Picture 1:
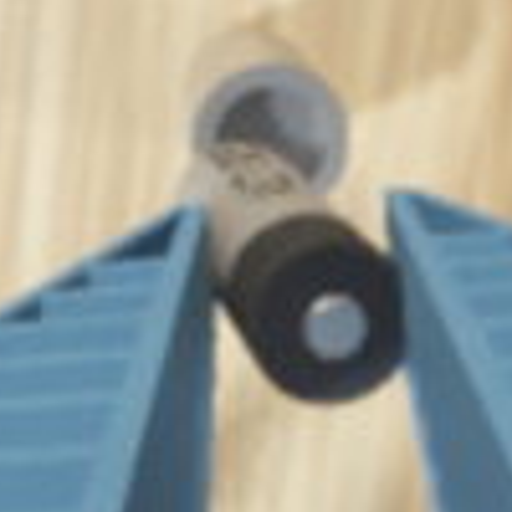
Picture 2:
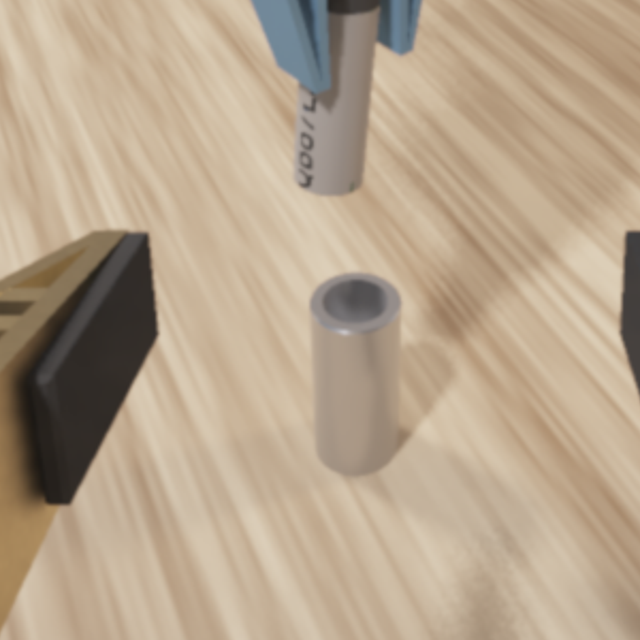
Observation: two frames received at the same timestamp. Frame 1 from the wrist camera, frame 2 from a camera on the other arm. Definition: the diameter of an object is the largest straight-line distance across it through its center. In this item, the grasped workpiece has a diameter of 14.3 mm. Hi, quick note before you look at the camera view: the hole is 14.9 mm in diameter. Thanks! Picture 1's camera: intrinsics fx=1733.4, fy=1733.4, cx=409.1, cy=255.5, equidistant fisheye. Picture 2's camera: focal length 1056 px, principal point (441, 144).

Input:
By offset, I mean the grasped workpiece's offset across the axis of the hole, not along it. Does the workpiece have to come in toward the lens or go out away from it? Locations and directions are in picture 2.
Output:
out

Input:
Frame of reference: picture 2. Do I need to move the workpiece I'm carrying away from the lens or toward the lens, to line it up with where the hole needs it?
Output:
I need to move it away from the lens.

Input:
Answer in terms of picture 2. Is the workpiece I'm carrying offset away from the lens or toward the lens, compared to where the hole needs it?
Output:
It's offset toward the lens.

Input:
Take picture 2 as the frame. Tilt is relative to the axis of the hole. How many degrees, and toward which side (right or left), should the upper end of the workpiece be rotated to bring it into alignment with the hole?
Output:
5° to the left

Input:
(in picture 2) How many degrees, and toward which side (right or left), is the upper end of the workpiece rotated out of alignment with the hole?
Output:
5° to the right

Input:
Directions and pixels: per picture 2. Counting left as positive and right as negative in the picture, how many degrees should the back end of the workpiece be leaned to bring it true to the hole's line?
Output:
5°

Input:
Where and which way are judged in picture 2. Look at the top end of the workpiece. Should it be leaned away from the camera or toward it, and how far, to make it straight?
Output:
Toward the camera, 3 degrees

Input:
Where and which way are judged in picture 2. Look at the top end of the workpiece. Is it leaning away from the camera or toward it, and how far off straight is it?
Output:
Away from the camera, 3 degrees

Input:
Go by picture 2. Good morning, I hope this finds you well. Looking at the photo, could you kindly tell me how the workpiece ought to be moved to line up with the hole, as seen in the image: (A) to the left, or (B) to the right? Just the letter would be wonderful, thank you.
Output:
B

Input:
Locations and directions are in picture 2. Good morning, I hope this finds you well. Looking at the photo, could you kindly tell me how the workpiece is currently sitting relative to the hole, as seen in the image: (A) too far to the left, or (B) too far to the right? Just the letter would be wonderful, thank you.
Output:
A
